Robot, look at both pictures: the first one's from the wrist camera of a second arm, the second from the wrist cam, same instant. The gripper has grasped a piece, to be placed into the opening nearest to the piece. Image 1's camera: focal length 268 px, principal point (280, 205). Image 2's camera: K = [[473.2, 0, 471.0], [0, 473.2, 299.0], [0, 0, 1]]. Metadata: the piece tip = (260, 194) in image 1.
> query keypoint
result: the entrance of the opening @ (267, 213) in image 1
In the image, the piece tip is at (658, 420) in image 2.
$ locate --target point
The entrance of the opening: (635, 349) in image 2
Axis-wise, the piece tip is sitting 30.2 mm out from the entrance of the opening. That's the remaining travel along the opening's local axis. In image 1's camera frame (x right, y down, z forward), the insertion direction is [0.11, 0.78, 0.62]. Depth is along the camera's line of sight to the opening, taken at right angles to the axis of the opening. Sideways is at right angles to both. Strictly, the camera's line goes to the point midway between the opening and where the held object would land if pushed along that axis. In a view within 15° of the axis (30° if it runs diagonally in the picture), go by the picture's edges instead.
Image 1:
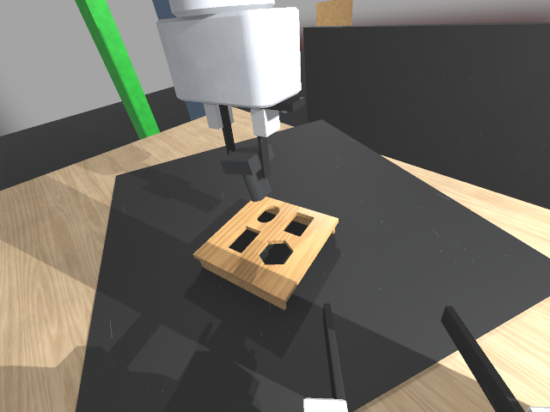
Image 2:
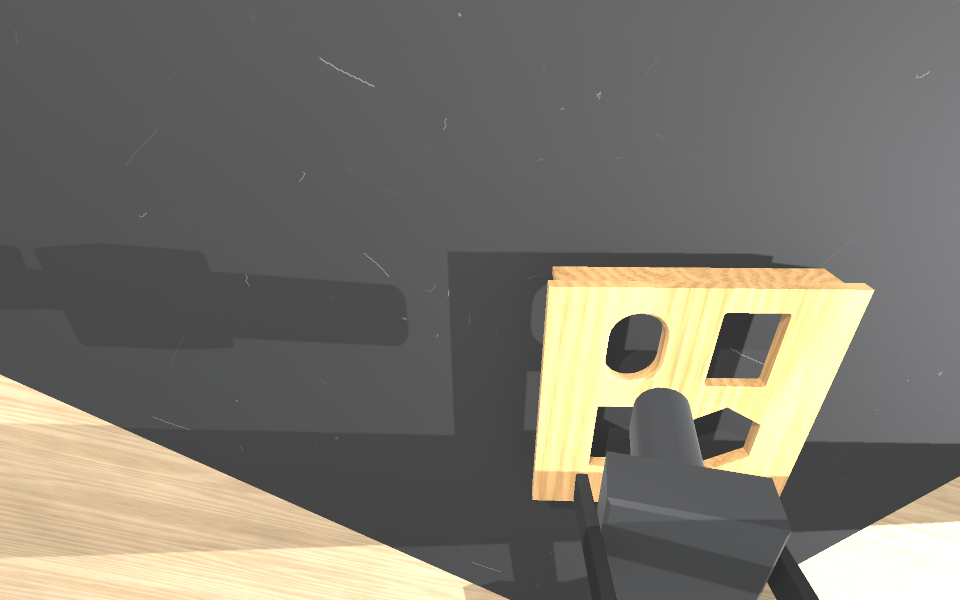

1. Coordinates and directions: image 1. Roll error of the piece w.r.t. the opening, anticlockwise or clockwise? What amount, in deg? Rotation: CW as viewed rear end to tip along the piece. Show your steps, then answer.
Across its tip, its midline runs from (253, 201) to (267, 188)
Matched to the opening, that would run from (253, 201) to (267, 188)
So it's rolled about 0°
Final answer: 0°

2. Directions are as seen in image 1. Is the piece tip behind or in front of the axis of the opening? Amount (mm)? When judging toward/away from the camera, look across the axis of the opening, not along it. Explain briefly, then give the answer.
Image 1: tip at (260, 194), opening at (267, 213)
Image 2: tip at (658, 420), opening at (635, 349)
Let g be the gap along the axis, d the offset away from image 1's camera, and s the offset to the right in image 1
s ≈ -3.5 mm
In image 1 it looks 20.5 mm out along the axis: 0.77 g + 0.64 d = 20.5
In image 2 it looks 22.8 mm out along the axis: 0.62 g - 0.76 d - 0.19 s = 22.8
Solving: g = 30.3 mm, d = -4.4 mm
Final answer: 4.4 mm in front

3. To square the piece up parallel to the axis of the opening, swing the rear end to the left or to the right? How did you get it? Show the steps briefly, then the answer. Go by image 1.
Tip at (260, 194)
30 mm back along its center line: (251, 169)
If it were straight, that would be at (256, 170)
The difference has a component of 4.5 px to the left
At about 1.02 px/mm, that's 4.5 / 1.02 = 4.4 mm
Its rear end leans asin(4.4 / 30) = 8° that way, so its tip points to the right
Final answer: right

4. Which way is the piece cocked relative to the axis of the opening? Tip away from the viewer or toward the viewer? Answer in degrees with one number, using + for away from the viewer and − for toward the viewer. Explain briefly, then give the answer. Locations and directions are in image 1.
If it were straight, the piece would be seen about 55° from end-on
It's seen about 63° from end-on
Its rear end leans 63 - 55 = 8° away from the viewer, so its tip points toward the viewer
Final answer: -8

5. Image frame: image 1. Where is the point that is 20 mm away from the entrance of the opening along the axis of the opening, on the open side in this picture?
(265, 199)

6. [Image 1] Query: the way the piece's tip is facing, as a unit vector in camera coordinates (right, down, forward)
[0.27, 0.81, 0.52]

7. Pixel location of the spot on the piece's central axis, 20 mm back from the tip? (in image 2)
(665, 469)

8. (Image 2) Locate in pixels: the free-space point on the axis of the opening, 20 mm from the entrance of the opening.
(651, 385)

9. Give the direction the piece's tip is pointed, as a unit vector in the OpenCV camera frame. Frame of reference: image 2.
[0.24, -0.48, 0.85]

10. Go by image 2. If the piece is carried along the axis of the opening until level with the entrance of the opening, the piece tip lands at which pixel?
(634, 362)

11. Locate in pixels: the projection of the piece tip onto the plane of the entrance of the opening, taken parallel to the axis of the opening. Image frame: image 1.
(265, 216)

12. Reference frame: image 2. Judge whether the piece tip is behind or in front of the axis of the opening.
behind
